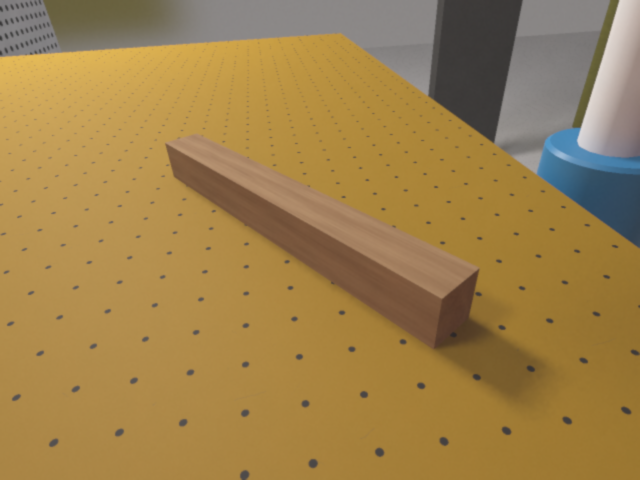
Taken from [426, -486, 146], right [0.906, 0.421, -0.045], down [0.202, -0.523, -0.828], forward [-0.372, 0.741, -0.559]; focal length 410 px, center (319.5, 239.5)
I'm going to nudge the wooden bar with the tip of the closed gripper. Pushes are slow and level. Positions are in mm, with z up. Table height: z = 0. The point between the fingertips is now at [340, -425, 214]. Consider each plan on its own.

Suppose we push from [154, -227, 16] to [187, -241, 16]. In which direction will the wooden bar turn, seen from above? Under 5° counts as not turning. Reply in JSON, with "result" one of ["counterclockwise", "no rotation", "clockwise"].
{"result": "no rotation"}

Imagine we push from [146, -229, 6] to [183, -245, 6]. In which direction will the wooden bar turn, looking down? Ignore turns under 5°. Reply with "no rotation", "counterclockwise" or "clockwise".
no rotation
